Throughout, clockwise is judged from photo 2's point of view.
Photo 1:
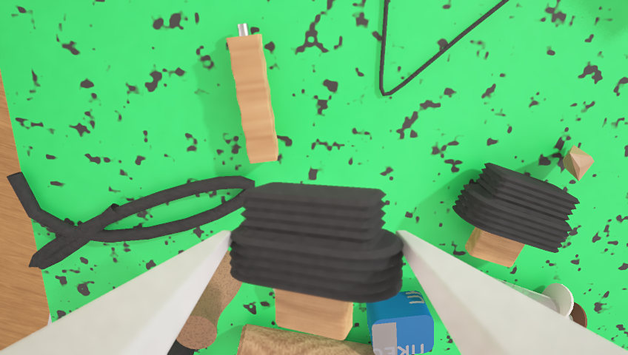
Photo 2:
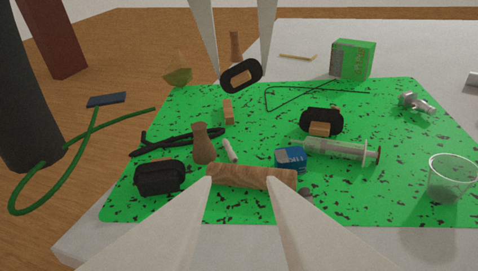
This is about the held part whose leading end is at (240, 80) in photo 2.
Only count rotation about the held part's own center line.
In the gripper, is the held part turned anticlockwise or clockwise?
anticlockwise
